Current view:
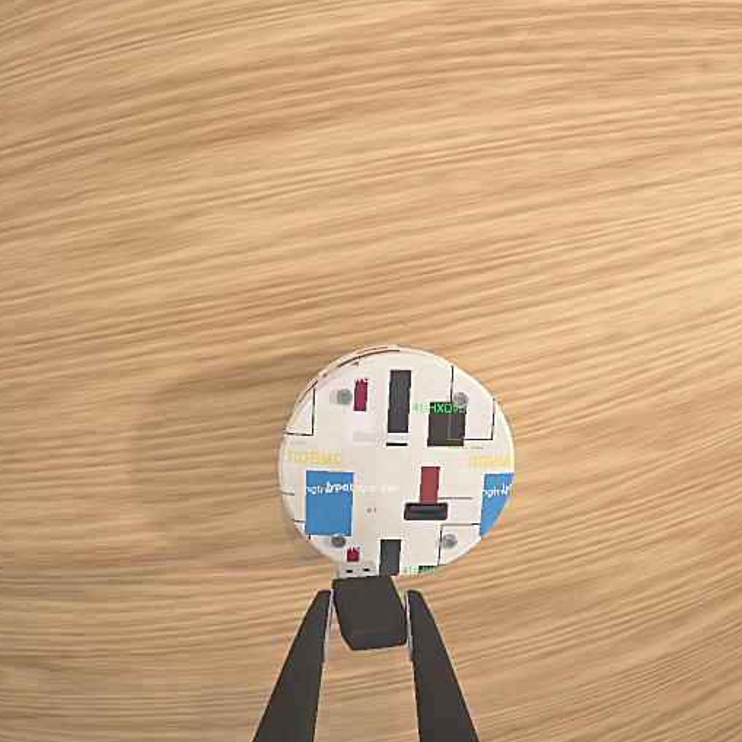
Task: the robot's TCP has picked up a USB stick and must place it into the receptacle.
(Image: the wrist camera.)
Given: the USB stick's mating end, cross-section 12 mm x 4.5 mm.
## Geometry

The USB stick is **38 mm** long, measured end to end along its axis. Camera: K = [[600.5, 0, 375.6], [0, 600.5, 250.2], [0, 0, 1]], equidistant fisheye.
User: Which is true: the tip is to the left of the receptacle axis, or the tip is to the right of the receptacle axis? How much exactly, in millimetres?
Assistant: Left, 25.4 mm
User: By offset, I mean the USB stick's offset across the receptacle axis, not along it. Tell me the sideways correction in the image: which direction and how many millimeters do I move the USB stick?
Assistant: Right, 25.4 mm
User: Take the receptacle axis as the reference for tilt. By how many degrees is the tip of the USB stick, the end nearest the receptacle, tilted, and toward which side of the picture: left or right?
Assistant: 7° to the left
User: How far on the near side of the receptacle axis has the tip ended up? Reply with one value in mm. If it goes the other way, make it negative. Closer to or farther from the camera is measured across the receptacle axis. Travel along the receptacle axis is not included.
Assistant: -13.4
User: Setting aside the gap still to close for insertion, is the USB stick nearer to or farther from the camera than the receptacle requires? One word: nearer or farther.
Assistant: farther
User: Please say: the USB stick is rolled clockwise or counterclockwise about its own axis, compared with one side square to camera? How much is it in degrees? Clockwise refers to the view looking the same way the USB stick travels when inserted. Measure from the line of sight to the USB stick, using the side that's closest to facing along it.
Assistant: Clockwise, 15°
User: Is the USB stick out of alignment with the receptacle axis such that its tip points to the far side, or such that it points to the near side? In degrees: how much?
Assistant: Near side, 7°
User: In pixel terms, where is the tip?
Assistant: (354,567)
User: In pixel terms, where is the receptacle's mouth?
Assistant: (426,511)
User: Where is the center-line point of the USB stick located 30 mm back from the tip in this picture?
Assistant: (373,622)
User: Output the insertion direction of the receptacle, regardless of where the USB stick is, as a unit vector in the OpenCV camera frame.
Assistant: [-0.06, 0.06, 1.00]
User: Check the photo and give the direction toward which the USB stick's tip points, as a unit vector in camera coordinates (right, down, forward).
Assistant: [-0.20, -0.03, 0.98]
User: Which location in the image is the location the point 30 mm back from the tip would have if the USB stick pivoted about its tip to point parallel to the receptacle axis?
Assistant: (357,614)
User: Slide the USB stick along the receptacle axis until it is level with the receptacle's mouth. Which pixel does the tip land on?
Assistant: (354,564)
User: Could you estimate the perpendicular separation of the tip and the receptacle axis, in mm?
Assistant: 28.7 mm
